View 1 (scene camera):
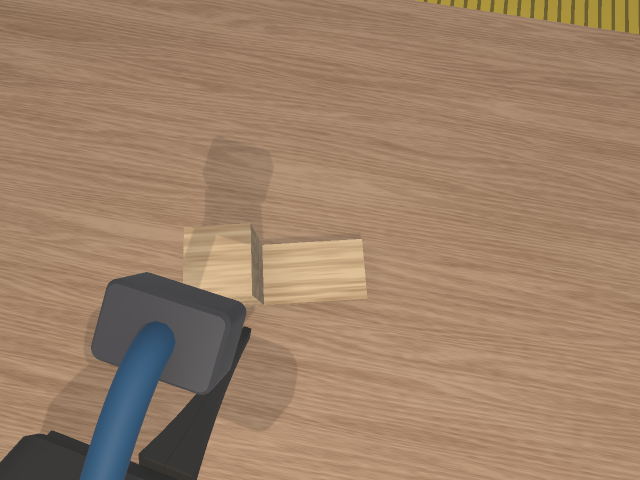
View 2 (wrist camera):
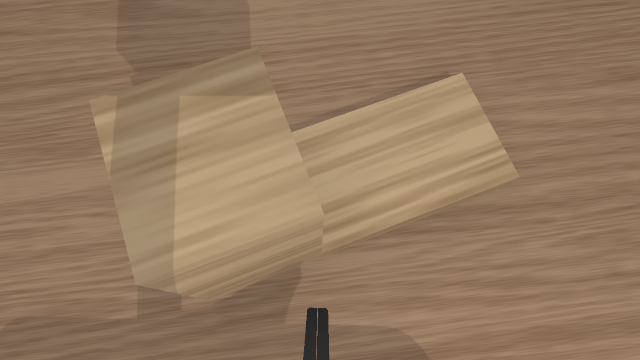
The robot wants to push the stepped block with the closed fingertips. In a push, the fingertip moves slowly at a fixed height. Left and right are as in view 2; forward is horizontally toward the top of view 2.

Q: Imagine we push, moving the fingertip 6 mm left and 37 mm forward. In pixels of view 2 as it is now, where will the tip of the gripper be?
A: (300, 202)

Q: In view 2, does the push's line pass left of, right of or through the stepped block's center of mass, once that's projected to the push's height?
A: Right of it

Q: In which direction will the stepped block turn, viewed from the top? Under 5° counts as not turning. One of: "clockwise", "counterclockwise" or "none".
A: counterclockwise

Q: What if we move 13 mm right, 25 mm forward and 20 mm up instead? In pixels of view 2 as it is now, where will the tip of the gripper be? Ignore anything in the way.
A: (362, 222)

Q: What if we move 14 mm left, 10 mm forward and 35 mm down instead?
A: (282, 291)
